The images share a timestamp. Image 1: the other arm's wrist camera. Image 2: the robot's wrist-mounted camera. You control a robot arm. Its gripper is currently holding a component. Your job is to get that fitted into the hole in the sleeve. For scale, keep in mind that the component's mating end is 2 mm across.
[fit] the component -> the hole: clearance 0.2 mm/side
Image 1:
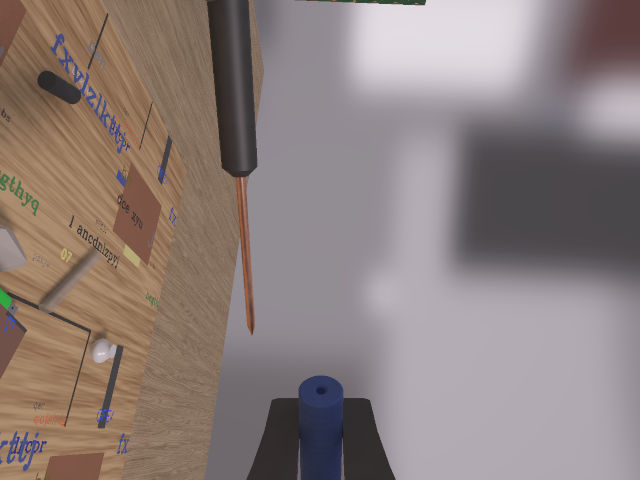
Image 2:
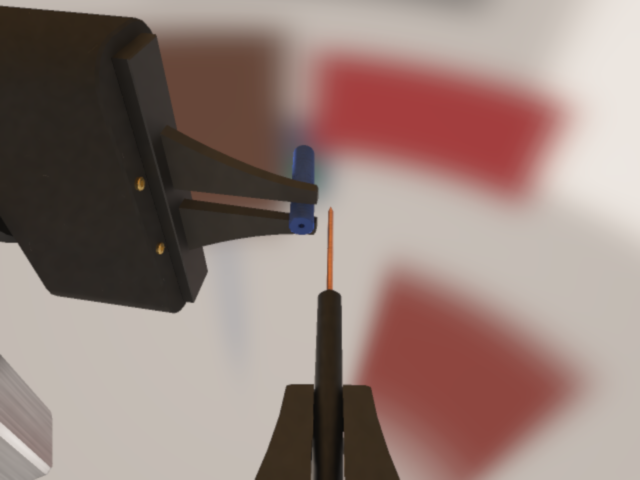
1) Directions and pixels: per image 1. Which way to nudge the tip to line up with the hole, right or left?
right
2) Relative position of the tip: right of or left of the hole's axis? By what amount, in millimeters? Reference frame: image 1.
left, 15.2 mm
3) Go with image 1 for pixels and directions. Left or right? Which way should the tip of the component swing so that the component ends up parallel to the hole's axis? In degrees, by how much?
right, 0.2°
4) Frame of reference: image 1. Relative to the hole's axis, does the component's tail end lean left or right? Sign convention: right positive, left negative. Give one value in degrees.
0.2
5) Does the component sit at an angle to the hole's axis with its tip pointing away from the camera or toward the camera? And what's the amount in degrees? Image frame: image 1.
away, 1.9°
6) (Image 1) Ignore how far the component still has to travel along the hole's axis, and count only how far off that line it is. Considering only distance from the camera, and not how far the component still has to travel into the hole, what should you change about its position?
Move it closer to the camera
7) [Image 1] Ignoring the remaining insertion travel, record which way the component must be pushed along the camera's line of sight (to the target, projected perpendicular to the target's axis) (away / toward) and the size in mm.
Toward, 12.1 mm
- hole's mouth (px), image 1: [320, 389]
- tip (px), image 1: [251, 334]
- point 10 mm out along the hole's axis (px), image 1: [320, 352]
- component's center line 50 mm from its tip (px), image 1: [236, 119]
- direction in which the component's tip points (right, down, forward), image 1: [-0.01, 0.91, 0.42]
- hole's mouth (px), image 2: [301, 226]
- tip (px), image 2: [330, 206]
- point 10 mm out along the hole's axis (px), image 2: [300, 244]
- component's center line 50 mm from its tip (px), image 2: [329, 323]
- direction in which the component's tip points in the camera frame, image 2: [0.03, -0.70, 0.71]
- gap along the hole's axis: 6.9 mm
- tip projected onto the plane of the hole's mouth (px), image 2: [330, 194]
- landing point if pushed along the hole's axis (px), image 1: [253, 358]
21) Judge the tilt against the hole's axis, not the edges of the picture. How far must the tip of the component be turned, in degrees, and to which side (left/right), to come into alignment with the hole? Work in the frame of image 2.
1.9 degrees, left
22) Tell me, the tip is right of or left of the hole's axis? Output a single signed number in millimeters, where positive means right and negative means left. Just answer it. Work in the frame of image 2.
11.0
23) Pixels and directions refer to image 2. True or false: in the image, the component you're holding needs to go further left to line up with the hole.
True
